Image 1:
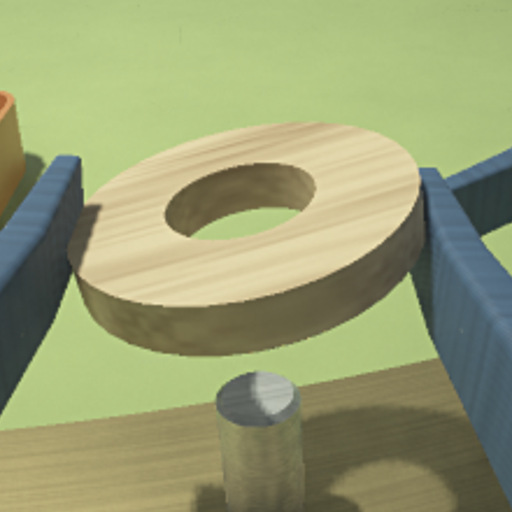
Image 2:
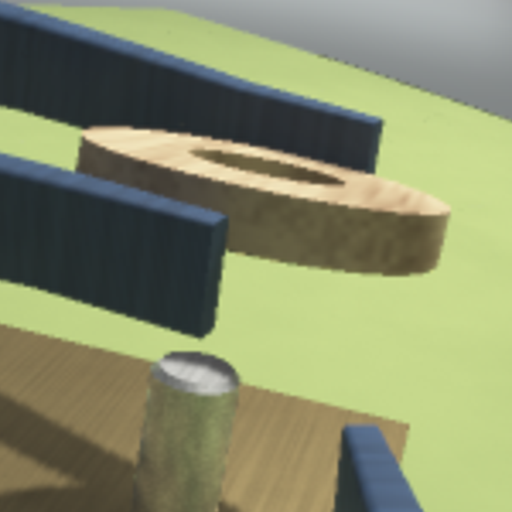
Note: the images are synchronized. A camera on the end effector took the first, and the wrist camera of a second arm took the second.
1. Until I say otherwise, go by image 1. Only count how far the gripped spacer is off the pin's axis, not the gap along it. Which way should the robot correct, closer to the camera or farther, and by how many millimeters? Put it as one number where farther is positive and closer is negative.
-6 mm
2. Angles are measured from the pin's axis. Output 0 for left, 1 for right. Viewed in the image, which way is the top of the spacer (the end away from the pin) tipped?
0
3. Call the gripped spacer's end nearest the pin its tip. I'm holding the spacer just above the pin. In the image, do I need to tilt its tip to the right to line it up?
No
